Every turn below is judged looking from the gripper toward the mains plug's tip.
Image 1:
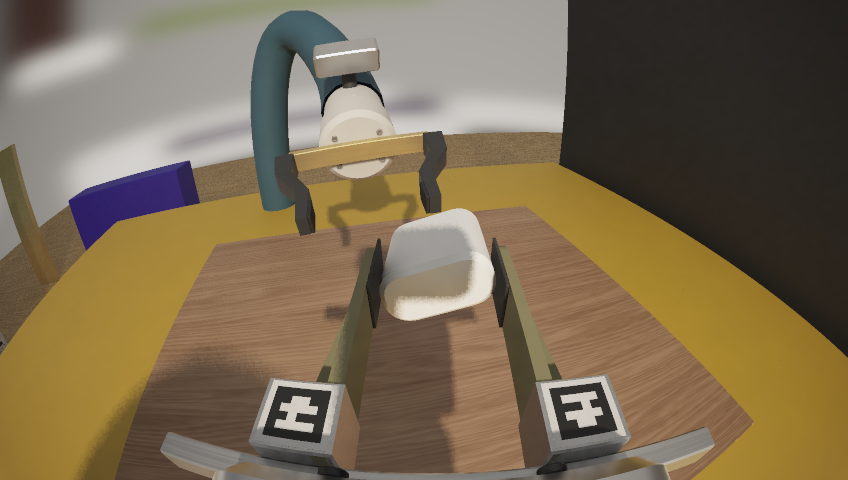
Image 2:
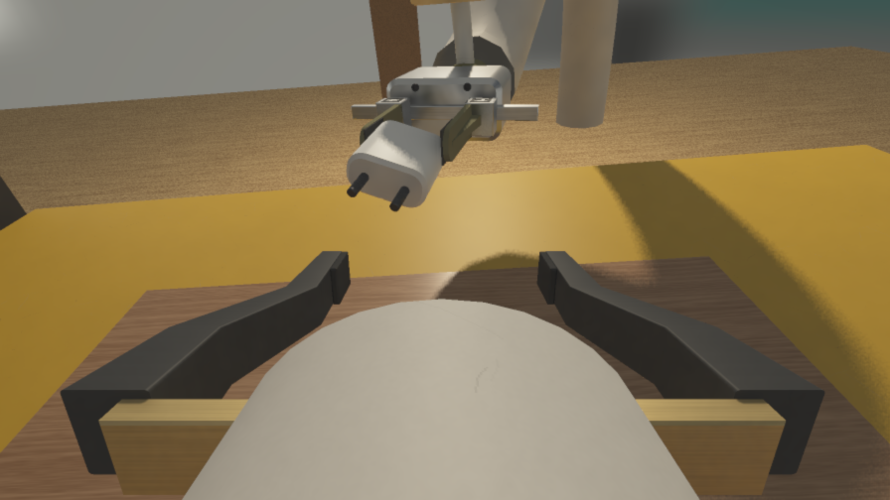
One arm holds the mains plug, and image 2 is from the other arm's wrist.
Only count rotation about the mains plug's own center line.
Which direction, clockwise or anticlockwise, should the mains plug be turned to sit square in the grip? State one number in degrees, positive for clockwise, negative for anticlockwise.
+18

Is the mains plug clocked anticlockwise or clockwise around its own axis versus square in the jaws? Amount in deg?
anticlockwise, 18°
